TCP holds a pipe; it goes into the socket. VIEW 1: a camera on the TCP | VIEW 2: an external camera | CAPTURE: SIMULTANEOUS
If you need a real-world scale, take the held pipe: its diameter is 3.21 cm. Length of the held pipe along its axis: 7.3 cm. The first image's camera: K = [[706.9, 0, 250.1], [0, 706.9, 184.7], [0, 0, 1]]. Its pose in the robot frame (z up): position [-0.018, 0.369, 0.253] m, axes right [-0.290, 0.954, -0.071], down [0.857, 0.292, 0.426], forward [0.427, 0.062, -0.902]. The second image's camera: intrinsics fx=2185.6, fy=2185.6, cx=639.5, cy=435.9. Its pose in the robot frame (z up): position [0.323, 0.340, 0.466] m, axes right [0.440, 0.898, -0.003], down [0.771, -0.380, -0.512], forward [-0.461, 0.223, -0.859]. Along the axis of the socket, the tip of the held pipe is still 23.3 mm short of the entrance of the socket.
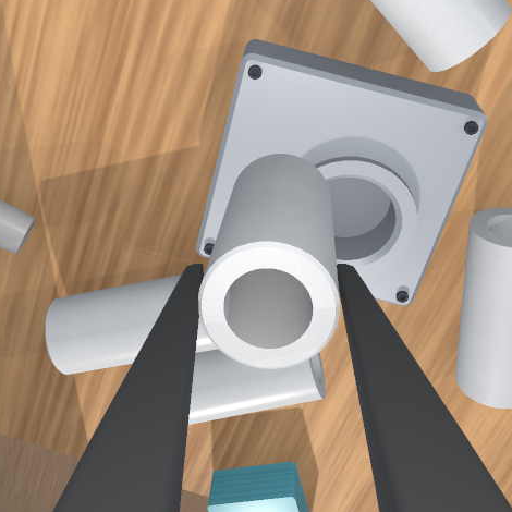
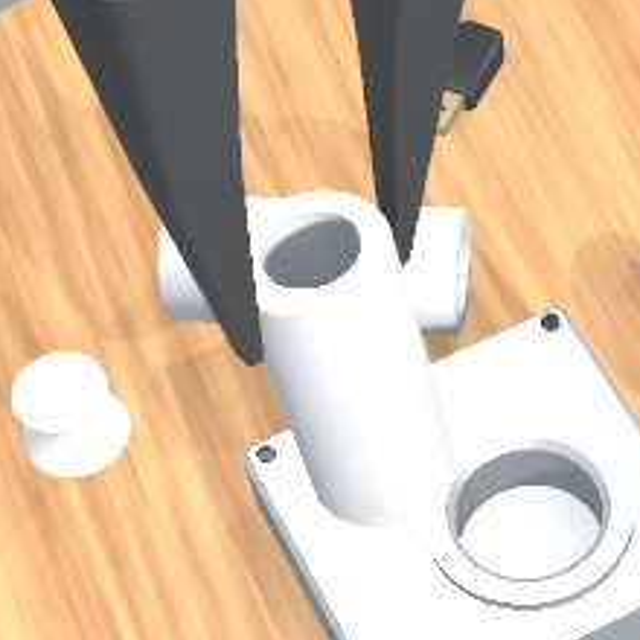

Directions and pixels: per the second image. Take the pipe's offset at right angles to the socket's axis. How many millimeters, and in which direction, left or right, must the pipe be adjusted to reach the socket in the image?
31 mm, right
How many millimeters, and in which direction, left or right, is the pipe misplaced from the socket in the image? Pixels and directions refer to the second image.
31 mm, left
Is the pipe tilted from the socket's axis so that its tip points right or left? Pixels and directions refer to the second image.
Right
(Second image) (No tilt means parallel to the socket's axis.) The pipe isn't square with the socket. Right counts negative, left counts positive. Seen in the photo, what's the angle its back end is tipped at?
4°
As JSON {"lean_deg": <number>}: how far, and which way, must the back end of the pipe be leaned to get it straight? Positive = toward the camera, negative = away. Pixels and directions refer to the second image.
{"lean_deg": 6}
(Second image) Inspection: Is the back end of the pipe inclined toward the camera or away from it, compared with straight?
The back end is inclined 6° away from the camera.
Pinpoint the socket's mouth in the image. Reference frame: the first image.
(348, 222)
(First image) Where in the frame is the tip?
(280, 201)
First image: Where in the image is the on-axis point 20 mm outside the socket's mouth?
(351, 250)
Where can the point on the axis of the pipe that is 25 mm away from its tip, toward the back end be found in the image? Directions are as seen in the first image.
(277, 229)
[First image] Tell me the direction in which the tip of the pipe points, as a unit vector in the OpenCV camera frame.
[0.08, -0.31, 0.95]
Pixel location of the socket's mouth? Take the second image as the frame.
(528, 508)
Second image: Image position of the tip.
(383, 466)
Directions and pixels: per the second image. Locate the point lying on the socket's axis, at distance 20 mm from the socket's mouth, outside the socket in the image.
(523, 464)
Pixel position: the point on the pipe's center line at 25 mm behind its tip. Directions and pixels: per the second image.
(360, 399)
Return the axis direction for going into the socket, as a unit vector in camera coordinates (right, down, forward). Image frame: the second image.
[0.00, 0.51, 0.86]
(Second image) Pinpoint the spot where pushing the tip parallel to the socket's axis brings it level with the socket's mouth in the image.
(393, 517)
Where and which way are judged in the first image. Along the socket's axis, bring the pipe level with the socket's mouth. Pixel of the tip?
(283, 171)
